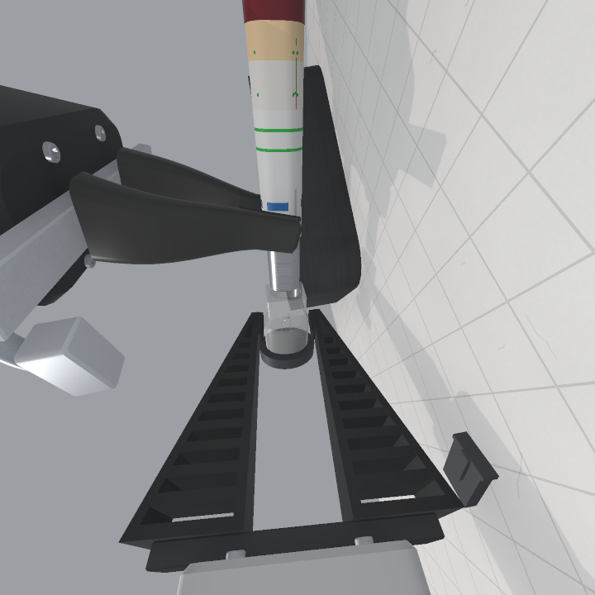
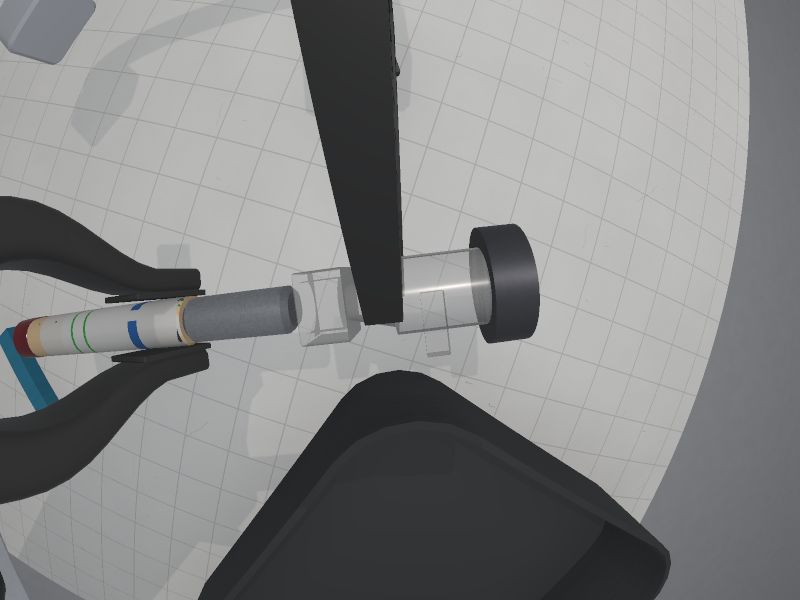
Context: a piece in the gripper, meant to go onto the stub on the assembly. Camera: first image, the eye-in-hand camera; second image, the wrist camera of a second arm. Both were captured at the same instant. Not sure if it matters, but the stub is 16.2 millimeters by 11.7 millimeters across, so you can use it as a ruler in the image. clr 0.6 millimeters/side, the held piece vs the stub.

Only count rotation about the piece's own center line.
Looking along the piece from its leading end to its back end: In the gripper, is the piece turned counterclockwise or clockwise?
counterclockwise
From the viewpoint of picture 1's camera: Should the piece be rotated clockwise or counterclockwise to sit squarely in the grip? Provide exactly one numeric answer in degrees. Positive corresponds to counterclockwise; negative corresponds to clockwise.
-5
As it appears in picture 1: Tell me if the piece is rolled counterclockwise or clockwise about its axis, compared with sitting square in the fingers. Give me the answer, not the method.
counterclockwise
